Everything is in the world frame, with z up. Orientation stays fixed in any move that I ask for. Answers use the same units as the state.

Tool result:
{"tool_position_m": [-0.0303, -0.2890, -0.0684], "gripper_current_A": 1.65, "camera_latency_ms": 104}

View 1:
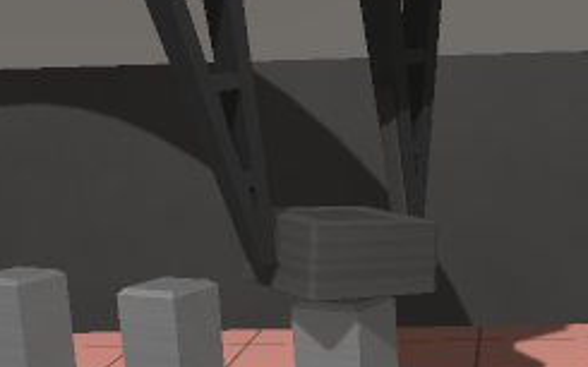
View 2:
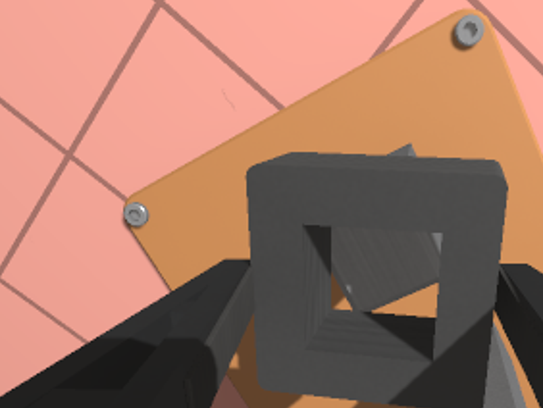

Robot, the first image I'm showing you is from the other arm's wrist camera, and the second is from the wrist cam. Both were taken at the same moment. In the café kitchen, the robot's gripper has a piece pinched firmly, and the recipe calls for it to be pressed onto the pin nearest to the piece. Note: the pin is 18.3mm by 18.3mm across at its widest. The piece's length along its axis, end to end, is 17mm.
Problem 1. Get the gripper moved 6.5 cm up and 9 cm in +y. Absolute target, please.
[-0.0303, -0.1990, -0.0034]
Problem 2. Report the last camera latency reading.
104 ms
